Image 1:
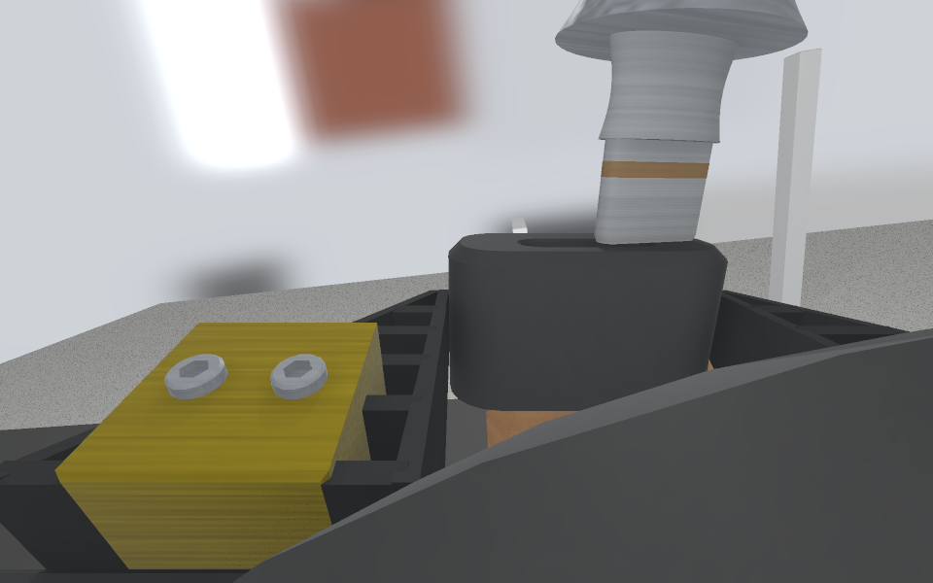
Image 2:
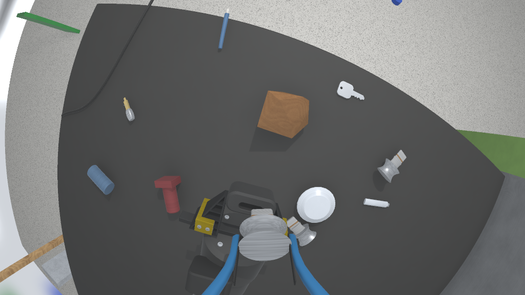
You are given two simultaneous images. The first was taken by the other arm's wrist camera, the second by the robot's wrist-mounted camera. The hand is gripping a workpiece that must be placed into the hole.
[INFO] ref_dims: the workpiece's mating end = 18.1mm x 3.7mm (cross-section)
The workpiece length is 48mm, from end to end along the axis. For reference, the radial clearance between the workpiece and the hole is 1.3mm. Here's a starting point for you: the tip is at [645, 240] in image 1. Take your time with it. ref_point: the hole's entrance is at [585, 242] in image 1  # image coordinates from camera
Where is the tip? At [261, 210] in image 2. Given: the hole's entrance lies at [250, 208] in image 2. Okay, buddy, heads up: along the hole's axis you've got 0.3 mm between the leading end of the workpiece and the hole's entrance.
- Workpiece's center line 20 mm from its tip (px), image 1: [666, 102]
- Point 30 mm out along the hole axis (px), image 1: [604, 25]
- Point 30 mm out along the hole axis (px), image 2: [249, 227]
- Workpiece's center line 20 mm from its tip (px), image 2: [262, 223]
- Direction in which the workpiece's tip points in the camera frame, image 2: [-0.05, -0.21, 0.98]
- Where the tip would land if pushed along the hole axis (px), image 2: [261, 210]
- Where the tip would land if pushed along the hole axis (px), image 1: [645, 242]

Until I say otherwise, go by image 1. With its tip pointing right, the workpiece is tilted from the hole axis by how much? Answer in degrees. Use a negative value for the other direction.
-1.2

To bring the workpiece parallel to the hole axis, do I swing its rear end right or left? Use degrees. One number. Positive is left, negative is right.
1.2

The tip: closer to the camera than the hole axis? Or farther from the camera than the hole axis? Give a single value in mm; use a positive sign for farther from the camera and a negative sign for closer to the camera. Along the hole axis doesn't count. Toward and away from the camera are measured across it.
3.5

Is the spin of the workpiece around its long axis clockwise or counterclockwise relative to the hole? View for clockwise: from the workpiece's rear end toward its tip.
Counterclockwise

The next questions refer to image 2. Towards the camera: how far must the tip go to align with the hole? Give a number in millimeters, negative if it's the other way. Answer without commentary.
2.4

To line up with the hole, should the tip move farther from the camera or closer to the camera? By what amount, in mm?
2.4 mm closer
